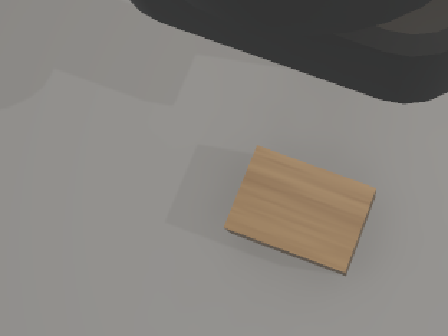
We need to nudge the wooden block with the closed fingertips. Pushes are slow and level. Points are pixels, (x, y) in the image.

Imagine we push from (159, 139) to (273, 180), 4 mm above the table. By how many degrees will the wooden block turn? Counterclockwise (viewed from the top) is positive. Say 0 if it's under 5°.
-7
